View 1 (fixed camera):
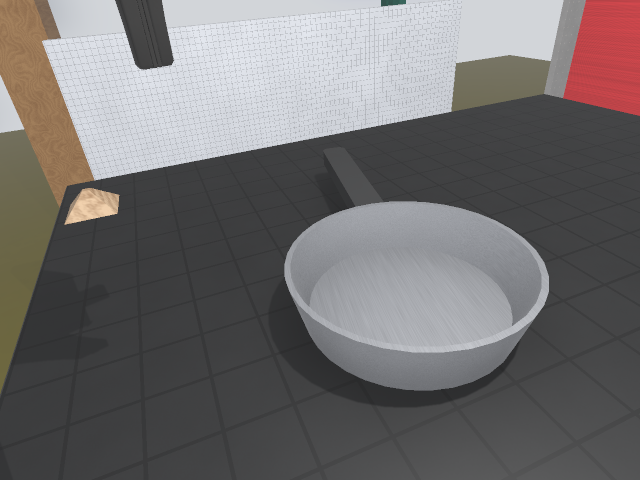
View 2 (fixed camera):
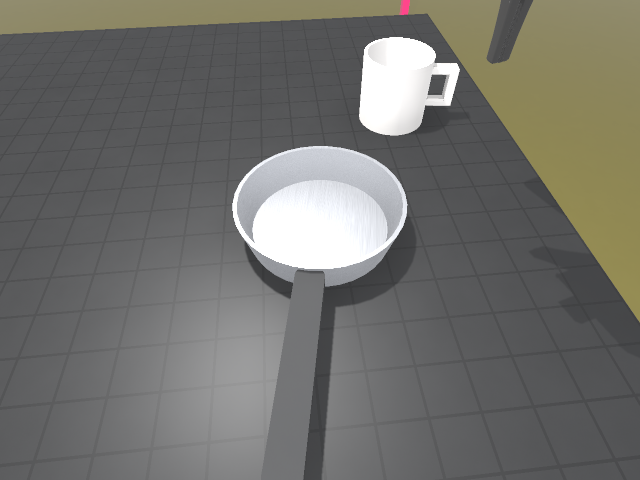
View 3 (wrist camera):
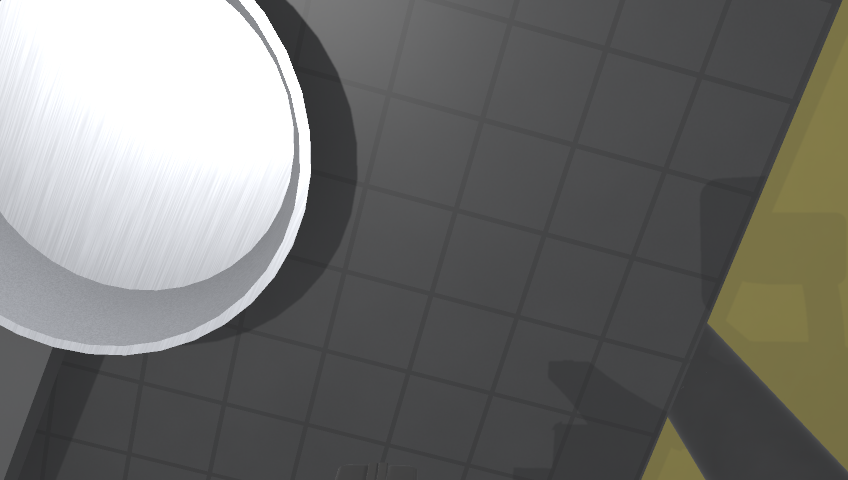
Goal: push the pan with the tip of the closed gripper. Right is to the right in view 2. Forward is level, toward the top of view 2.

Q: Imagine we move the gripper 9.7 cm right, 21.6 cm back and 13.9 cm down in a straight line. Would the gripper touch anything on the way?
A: No
